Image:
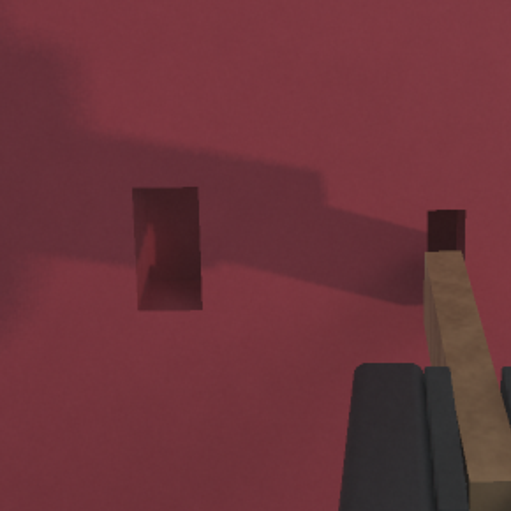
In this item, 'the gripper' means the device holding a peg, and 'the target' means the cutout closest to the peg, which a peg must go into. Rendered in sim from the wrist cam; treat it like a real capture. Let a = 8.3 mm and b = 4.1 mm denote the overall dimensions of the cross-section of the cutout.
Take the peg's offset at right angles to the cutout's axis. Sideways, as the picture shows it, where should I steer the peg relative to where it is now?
Further right

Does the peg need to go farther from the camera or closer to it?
Closer to the camera, by 3.2 mm.
